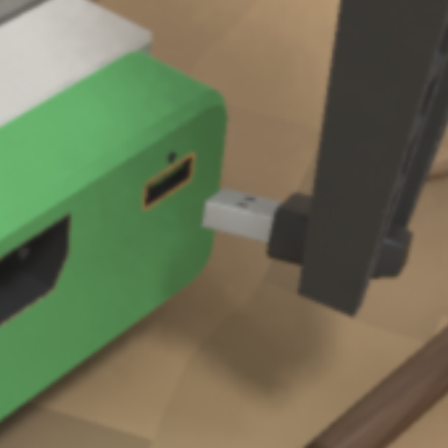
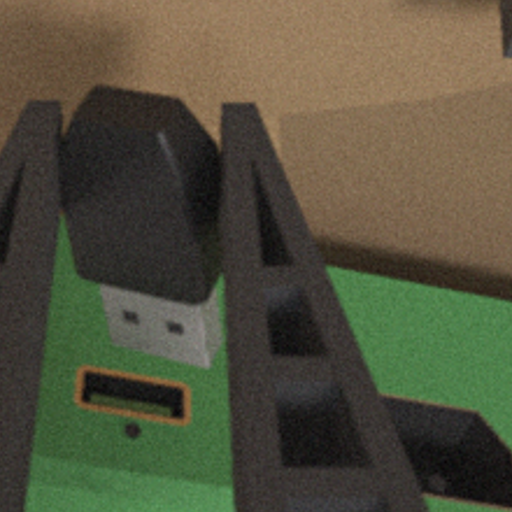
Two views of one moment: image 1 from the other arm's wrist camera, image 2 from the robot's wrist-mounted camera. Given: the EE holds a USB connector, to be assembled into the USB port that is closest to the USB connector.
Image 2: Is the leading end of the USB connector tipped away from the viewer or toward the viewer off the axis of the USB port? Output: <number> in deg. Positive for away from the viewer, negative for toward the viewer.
6
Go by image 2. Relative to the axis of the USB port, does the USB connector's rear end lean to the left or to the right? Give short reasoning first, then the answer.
Leading end at [166, 342]
30 mm back along its center line: [132, 136]
If it were straight, that would be at [241, 139]
The difference has a component of 103.2 px to the left
At about 10.09 px/mm, that's 103.2 / 10.09 = 10.2 mm
Its rear end leans asin(10.2 / 30) = 20° that way, so its leading end points to the right
Final answer: left
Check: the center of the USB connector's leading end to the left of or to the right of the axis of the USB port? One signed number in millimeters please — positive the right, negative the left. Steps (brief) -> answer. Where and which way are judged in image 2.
Leading end at [166, 342], USB port at [133, 395]
Gap along the axis ≈ 10.6 mm
Pushed straight in, it lands at [144, 403]
Its miss has a component of 13.3 px to the right
Scale that way ≈ 8.55 px/mm
Offset = 13.3 / 8.55 = 1.6 mm
Final answer: 1.6
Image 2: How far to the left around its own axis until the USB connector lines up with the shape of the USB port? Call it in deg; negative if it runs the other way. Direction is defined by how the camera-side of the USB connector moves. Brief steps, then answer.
Across its leading end, its midline runs from [118, 330] to [216, 355]
Matched to the USB port, that would run from [114, 346] to [220, 339]
So it's rolled about 23° to the left
Final answer: -23
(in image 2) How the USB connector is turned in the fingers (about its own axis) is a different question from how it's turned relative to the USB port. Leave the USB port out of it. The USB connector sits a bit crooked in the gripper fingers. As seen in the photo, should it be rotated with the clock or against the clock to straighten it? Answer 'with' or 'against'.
against
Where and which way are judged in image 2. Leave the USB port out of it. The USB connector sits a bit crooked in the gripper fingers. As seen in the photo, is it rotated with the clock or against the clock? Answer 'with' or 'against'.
with
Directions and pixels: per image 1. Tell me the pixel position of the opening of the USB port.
[168, 181]
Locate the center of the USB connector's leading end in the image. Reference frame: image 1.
[211, 206]
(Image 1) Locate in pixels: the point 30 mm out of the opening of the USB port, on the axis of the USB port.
[307, 258]
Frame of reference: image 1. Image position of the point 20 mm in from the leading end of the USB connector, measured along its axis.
[325, 235]
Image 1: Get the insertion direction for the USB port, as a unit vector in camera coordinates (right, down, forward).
[-0.75, -0.46, 0.48]
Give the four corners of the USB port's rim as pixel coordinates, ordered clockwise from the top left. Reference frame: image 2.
[83, 370], [184, 388], [184, 421], [80, 402]
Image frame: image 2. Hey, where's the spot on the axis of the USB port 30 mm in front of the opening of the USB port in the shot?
[200, 208]
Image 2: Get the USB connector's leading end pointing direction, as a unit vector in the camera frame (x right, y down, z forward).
[0.12, 0.81, 0.57]
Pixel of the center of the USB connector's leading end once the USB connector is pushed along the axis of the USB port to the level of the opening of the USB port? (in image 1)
[163, 180]
